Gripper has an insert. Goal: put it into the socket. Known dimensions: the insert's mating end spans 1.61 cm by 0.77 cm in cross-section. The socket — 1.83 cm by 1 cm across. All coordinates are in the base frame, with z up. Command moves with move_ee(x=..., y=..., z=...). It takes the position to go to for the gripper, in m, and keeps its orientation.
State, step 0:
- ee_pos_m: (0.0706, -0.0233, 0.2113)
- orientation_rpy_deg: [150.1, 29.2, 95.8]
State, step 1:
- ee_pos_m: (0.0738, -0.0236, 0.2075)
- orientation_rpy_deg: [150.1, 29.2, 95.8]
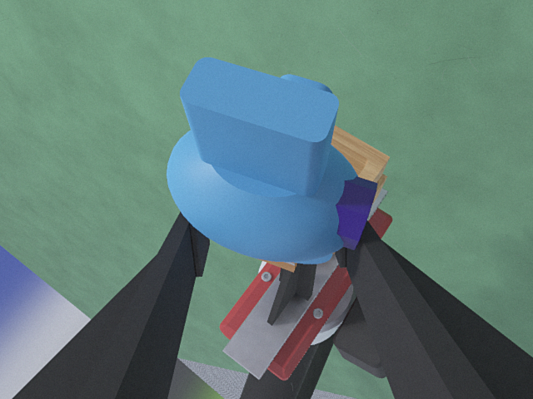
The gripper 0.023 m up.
move_ee(x=0.0738, y=-0.0236, z=0.2305)

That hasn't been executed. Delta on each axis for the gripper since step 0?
(0.0032, -0.0003, -0.0038)

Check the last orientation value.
[150.1, 29.2, 95.8]

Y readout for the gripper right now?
-0.0236
